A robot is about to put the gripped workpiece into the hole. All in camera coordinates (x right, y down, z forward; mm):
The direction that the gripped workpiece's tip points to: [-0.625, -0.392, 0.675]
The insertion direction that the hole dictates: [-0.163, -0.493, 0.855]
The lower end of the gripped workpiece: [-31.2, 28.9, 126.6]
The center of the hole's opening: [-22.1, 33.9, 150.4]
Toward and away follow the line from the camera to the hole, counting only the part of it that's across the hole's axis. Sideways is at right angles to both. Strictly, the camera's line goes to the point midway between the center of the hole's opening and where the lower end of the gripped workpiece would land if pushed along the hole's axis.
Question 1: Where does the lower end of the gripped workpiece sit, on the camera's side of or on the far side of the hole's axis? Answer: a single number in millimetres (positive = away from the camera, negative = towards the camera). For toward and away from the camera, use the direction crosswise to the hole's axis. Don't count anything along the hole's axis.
-15.0
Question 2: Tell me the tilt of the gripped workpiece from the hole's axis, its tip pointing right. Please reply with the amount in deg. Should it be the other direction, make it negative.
-29.2
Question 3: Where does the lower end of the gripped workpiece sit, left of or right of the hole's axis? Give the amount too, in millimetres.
left, 13.5 mm
